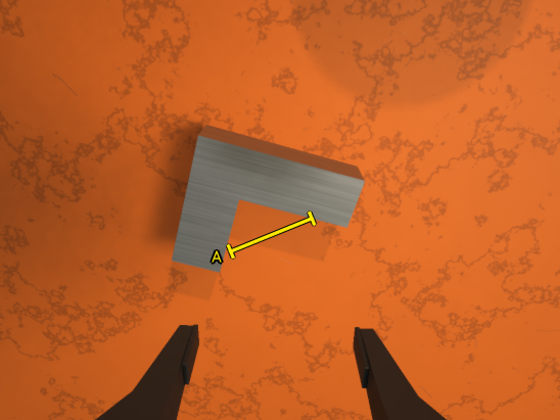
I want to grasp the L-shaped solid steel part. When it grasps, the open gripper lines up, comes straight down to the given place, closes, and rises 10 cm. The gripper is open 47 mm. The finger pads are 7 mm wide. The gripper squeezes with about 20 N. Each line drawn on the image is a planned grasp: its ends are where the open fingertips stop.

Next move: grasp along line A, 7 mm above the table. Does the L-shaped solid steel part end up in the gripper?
No
